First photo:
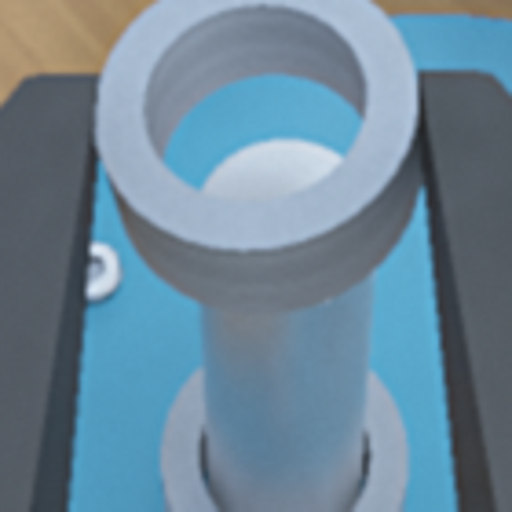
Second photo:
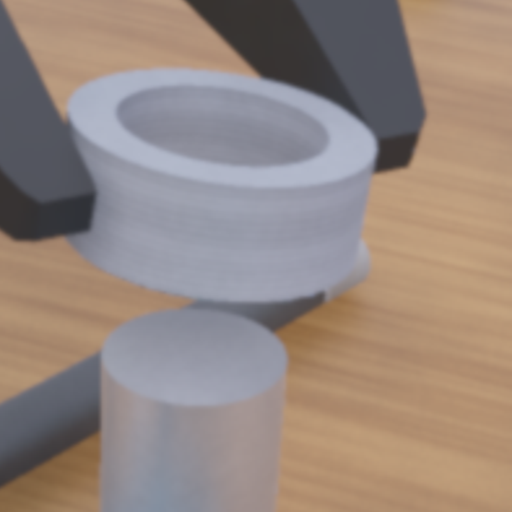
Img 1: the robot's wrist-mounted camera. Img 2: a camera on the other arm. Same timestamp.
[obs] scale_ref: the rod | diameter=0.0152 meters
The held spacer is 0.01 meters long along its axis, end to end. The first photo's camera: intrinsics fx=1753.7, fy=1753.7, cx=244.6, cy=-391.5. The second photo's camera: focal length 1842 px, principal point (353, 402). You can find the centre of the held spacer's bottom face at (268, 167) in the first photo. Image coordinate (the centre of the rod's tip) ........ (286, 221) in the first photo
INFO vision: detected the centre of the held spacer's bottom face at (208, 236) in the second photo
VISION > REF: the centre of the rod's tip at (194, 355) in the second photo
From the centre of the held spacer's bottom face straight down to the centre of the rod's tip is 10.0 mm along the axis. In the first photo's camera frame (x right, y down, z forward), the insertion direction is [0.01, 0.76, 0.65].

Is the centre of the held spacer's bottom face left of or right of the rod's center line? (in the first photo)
left
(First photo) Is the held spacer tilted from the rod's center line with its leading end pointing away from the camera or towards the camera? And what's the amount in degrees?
1° away
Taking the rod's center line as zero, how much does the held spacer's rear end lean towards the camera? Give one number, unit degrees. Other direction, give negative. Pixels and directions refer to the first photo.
1
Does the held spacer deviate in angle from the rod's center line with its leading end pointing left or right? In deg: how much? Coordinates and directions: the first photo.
6° right
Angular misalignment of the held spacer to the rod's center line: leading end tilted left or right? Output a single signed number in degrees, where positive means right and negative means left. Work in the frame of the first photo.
6
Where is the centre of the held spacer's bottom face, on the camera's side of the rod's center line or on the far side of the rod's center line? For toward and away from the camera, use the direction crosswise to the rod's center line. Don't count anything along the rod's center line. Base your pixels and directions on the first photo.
camera's side
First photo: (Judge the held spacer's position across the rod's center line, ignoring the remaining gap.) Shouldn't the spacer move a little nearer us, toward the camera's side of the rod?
No
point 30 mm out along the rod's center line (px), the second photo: (209, 6)
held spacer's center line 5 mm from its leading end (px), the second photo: (216, 178)
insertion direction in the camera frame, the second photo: [-0.08, 0.84, 0.54]
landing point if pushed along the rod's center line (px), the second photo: (203, 343)
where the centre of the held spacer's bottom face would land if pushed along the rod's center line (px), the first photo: (268, 236)
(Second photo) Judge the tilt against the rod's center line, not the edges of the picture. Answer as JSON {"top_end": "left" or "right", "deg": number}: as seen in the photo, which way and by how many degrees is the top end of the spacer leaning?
{"top_end": "right", "deg": 5}
